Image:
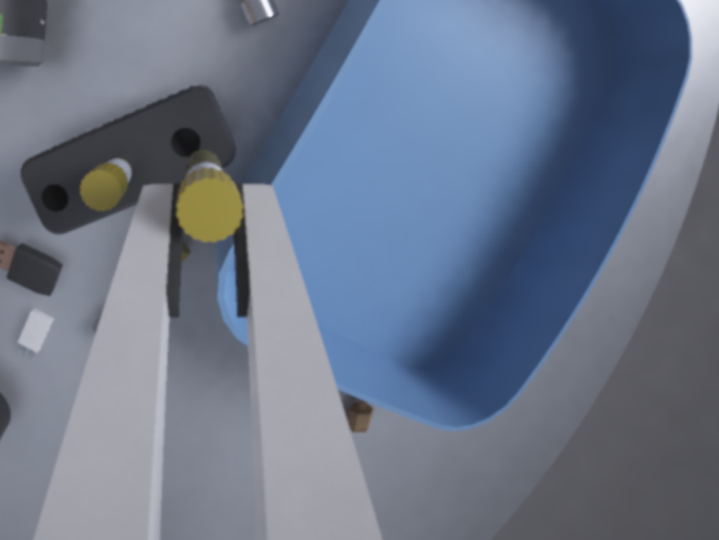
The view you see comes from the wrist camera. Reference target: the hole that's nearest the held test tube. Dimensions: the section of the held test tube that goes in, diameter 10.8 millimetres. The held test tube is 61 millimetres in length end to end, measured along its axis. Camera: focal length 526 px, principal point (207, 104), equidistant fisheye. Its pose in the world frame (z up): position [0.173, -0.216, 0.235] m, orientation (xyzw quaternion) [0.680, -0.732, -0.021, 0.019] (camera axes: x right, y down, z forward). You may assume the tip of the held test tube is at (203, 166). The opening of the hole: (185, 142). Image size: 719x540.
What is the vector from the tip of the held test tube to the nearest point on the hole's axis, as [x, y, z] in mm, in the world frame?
[4.1, 6.5, 0.0]
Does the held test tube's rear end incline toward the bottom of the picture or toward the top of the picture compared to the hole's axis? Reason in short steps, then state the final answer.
Tip at (203, 166)
50 mm back along its center line: (208, 199)
If it were straight, that would be at (201, 205)
The difference has a component of 6.0 px toward the top of the picture
At about 4.35 px/mm, that's 6.0 / 4.35 = 1.4 mm
Its rear end leans asin(1.4 / 50) = 2° that way, so its tip points toward the bottom of the picture
Answer: Up
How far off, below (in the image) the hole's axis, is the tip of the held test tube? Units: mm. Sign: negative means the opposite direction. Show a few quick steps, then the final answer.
Tip at (203, 166), hole at (185, 142)
Gap along the axis ≈ 31.0 mm
Pushed straight in, it lands at (203, 152)
Its miss has a component of 9.5 px toward the bottom of the picture
Scale that way ≈ 2.65 px/mm
Offset = 9.5 / 2.65 = 3.6 mm
Answer: 3.6
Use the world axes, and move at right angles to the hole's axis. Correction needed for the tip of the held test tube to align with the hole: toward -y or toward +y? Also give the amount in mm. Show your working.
Move to the right ≈ -6.8 mm, along [-0.07, -1.00, 0.00]
Move toward the bottom of the picture ≈ -3.6 mm, along [-1.00, 0.07, 0.00]
y: -6.8 × -1.0 + -3.6 × 0.07 = 6.5 mm
Answer: +y, 6.5 mm
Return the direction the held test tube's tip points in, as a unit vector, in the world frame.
[-0.03, 0.03, -1.00]
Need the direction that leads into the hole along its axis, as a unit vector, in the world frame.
[0.00, 0.00, -1.00]
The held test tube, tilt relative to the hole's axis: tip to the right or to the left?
Left
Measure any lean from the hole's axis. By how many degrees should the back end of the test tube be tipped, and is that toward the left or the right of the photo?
2°, toward the left.
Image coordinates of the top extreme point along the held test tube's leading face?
(203, 151)
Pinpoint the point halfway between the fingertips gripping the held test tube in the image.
(207, 196)
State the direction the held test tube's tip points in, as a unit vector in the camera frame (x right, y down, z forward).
[-0.03, -0.03, 1.00]
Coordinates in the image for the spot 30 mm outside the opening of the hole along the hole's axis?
(181, 154)
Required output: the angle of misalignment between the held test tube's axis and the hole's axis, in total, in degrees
2°
